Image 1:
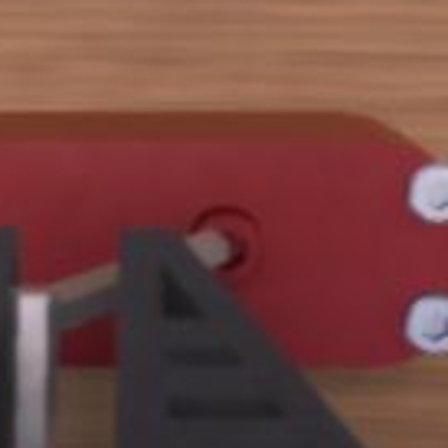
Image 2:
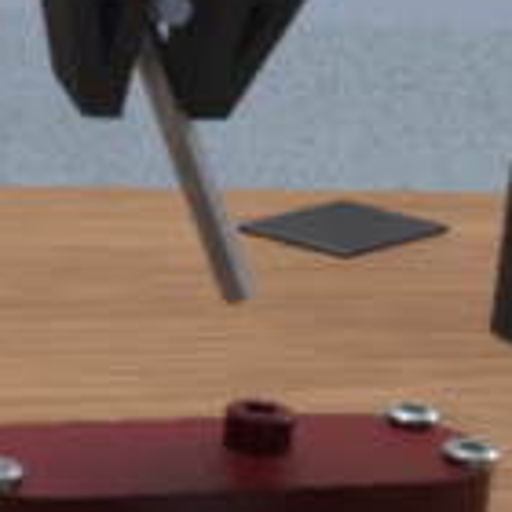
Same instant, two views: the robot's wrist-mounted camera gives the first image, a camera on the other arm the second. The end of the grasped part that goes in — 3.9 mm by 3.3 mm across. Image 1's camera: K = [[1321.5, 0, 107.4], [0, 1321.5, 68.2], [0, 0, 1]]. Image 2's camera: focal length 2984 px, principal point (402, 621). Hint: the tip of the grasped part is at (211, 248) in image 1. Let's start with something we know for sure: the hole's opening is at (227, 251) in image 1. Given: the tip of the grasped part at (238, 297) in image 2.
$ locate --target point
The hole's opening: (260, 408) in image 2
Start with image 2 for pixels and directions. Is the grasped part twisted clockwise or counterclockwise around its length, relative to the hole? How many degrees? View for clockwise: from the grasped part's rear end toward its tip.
0 degrees
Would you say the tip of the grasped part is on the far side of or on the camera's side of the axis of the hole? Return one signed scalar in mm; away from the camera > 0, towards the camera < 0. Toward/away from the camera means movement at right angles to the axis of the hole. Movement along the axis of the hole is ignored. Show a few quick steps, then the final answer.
Image 2: tip at (238, 297), hole at (260, 408)
Image 1: tip at (211, 248), hole at (227, 251)
Let g be the gap along the axis, d the offset away from image 2's camera, and s the offset to the right in image 2
s ≈ -3.7 mm
In image 2 it looks 12.1 mm out along the axis: 0.96 g + 0.28 d = 12.1
In image 1 it looks -0.7 mm out along the axis: 0.25 g - 0.7 d + 0.66 s = -0.7
Solving: g = 12.1 mm, d = 1.8 mm
So: 1.8
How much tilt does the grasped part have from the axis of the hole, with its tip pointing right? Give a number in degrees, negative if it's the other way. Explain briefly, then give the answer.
Tip at (238, 297)
30 mm back along its center line: (149, 49)
If it were straight, that would be at (266, 31)
The difference has a component of 114.1 px left
At about 9.24 px/mm, that's 114.1 / 9.24 = 12.3 mm
Its rear end leans asin(12.3 / 30) = 24° that way, so its tip points right
So: 24
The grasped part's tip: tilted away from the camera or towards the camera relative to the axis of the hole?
Away
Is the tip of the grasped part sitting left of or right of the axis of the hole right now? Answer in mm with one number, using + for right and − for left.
-3.7
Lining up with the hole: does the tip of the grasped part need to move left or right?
Right
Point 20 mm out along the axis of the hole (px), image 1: (243, 305)
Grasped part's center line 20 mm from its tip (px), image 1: (125, 281)
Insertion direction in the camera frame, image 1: [0.02, -0.11, 0.99]
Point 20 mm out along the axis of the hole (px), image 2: (278, 236)
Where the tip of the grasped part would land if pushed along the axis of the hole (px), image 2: (228, 400)
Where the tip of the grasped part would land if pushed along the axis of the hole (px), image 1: (204, 221)
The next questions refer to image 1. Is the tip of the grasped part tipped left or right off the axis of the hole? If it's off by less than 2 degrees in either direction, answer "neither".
Right
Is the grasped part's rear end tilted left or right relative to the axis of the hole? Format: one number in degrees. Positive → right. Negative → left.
-25
